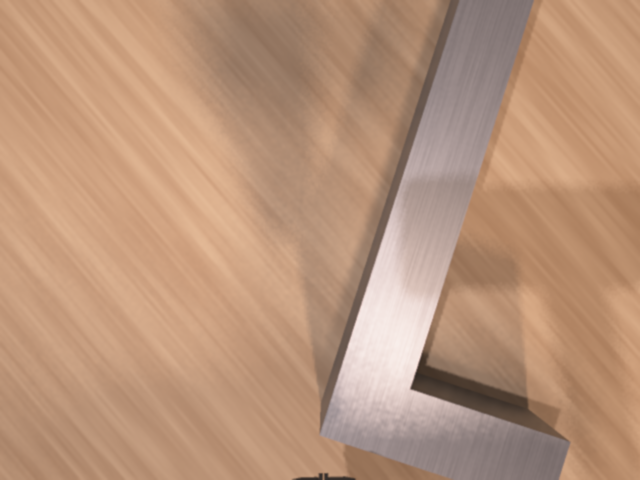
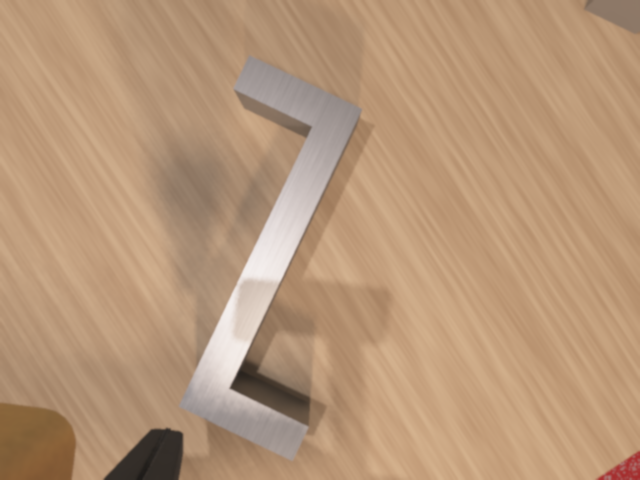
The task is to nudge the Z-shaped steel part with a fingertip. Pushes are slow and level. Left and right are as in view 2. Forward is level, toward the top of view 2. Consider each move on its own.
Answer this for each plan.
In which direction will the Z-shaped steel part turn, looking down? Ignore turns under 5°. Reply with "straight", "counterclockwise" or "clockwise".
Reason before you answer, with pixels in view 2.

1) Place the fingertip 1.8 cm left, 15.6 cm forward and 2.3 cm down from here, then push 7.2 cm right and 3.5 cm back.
Center of mass: [274, 256]
Path: [149, 53] to [315, 132]
Looking along the push, its line passes 5.6 cm left of the center of mass.
Pushing on the left turns it clockwise.
Answer: clockwise

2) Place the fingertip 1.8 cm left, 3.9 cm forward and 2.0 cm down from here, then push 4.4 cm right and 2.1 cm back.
Center of mass: [274, 256]
Path: [144, 322] to [246, 371]
Looking along the push, its line passes 4.9 cm right of the center of mass.
Pushing on the right turns it counterclockwise.
Answer: counterclockwise

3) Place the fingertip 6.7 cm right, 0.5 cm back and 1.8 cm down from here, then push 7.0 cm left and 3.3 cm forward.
Center of mass: [274, 256]
Path: [345, 429] to [178, 350]
Looking along the push, its line passes 5.2 cm left of the center of mass.
Pushing on the left turns it clockwise.
Answer: clockwise
